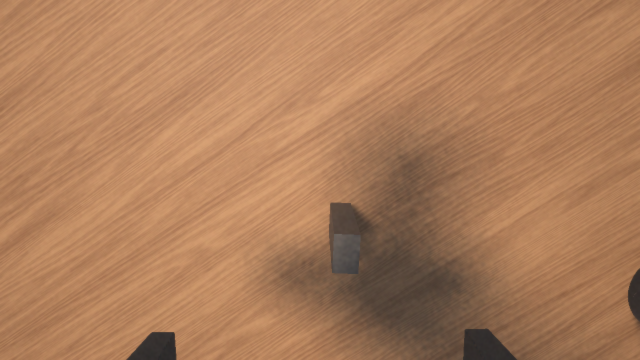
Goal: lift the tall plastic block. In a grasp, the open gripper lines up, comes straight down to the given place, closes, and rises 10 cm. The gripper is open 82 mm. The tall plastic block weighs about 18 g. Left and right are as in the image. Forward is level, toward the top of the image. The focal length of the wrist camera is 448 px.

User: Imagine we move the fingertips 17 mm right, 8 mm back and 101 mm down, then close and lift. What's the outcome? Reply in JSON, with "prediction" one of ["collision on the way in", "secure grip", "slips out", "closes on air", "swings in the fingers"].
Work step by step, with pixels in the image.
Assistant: Open fingertips: [271, 258] and [432, 256]
Their height above the table: 73 mm
Way in: clear.
Between the pads: nothing. They close 3 mm short of it.
Answer: {"prediction": "closes on air"}

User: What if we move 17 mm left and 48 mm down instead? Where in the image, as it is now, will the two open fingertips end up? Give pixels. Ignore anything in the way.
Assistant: [170, 286] and [379, 284]

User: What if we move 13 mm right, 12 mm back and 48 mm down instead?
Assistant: [248, 314] and [455, 312]

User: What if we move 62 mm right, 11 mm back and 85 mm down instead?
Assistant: [363, 276] and [535, 274]
